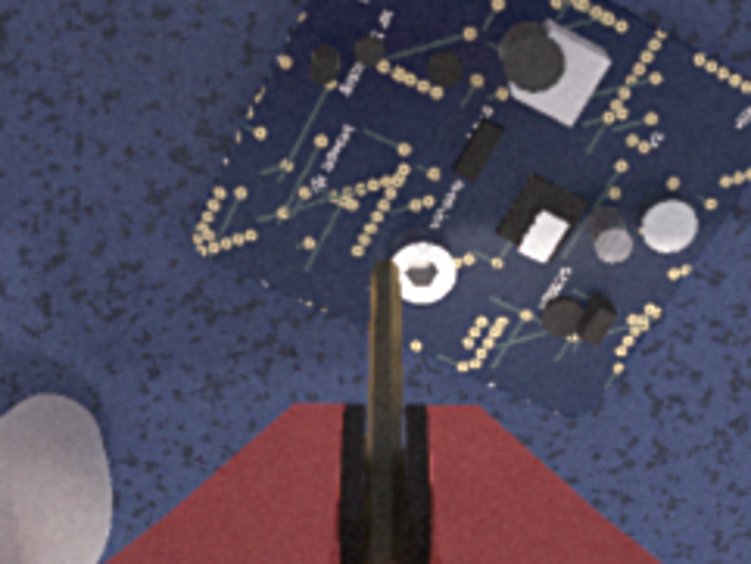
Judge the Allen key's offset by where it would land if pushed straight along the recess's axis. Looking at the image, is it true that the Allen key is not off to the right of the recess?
Yes
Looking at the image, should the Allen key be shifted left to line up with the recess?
No
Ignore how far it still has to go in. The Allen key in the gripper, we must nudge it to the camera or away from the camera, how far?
Away from the camera, 3.9 mm.
